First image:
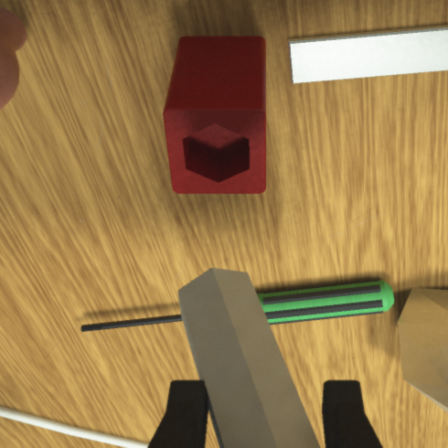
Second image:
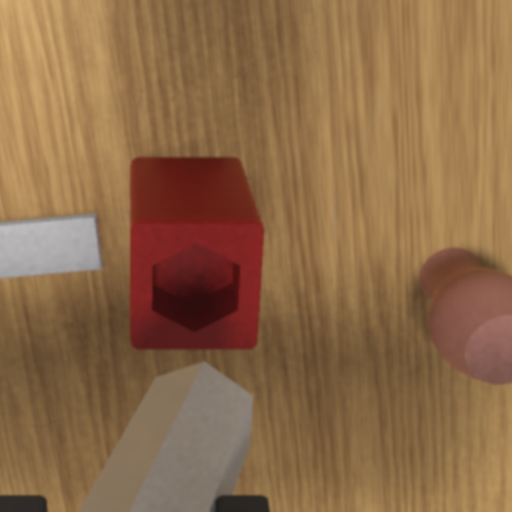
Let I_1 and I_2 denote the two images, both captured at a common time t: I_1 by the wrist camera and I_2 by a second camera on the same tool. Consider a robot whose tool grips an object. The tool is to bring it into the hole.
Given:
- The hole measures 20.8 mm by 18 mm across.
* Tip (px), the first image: (212, 290)
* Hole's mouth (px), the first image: (216, 154)
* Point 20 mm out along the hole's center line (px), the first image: (212, 203)
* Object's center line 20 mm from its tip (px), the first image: (239, 365)
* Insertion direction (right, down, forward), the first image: [0.00, -0.64, 0.76]
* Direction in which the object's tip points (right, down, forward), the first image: [-0.32, -0.61, 0.72]
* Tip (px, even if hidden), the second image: (204, 406)
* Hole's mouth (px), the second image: (195, 288)
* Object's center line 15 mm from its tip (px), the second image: (178, 464)
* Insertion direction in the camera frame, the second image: [0.00, -0.37, 0.93]
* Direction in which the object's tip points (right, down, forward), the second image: [0.32, -0.34, 0.88]
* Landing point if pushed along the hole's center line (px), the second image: (187, 277)
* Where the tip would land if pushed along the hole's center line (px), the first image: (223, 161)

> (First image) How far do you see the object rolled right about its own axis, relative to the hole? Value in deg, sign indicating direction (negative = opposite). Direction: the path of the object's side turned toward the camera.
0

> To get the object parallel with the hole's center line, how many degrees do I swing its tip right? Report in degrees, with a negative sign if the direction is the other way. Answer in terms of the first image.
19

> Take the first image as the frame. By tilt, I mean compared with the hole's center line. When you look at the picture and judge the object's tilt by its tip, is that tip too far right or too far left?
The tip is too far left.

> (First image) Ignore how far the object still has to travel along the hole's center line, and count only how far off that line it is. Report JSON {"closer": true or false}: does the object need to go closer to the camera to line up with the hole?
{"closer": true}

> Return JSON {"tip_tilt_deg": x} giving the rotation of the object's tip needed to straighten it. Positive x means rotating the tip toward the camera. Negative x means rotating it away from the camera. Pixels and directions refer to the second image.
{"tip_tilt_deg": 3}

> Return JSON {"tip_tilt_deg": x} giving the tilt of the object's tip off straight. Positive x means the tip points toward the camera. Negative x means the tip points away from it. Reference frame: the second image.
{"tip_tilt_deg": -3}
